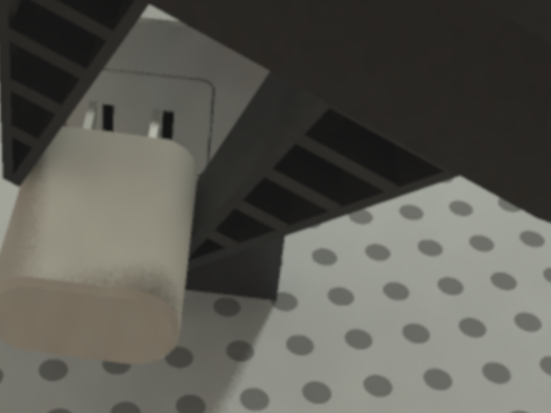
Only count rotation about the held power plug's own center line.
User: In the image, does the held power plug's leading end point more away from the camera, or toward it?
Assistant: Away

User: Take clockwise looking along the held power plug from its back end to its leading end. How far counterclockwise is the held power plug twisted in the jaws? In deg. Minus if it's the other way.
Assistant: 23.9
